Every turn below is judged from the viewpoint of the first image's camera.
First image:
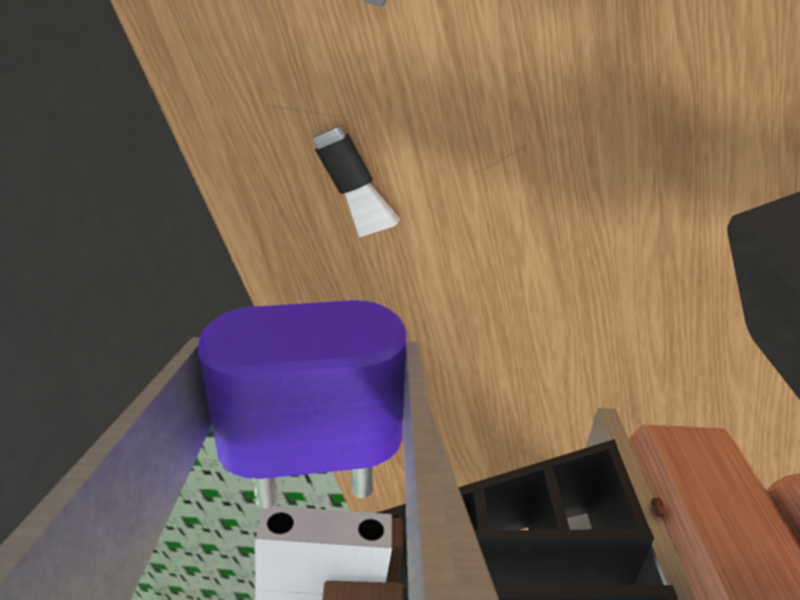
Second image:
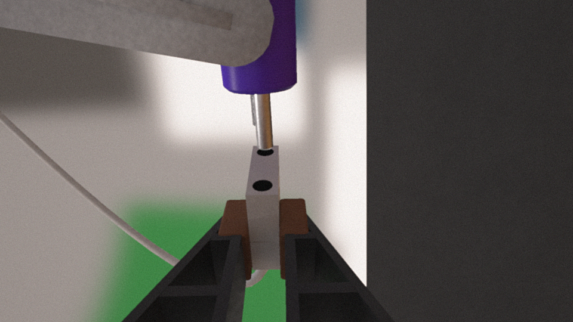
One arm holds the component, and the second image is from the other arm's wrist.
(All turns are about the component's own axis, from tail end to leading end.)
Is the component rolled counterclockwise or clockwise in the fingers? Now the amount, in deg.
counterclockwise, 8°
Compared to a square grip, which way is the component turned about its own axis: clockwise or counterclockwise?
counterclockwise
